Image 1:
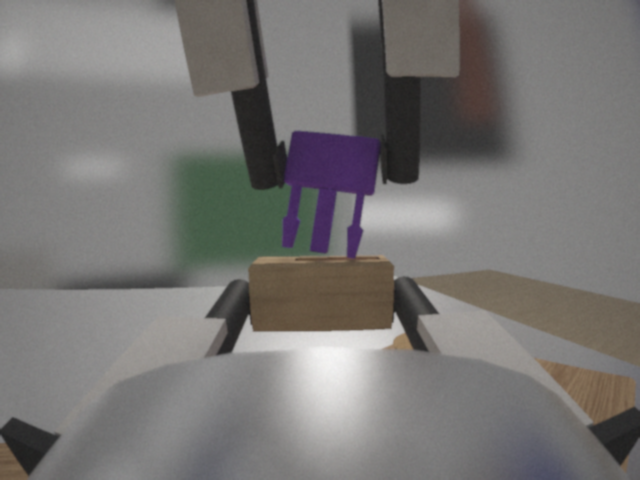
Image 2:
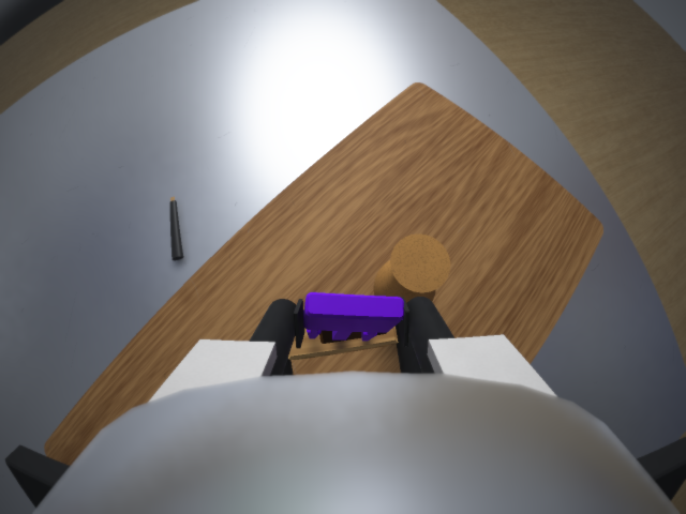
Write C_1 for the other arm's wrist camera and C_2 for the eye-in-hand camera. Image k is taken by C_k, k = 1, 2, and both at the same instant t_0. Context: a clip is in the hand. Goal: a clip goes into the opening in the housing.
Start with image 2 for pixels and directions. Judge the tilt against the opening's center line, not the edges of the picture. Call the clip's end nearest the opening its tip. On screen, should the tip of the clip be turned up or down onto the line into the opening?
up
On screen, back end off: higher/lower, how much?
Higher, 8°
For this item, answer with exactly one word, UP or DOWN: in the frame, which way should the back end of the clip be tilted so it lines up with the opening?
DOWN
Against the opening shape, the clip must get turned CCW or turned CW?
CCW
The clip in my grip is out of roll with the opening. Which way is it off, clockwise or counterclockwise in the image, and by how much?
Clockwise, by 10°.
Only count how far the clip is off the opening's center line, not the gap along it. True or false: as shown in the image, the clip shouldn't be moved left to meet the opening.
True
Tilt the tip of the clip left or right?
Right
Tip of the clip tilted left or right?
Left
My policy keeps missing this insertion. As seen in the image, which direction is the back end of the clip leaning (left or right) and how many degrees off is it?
Right, 9 degrees
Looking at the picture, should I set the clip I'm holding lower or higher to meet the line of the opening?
higher
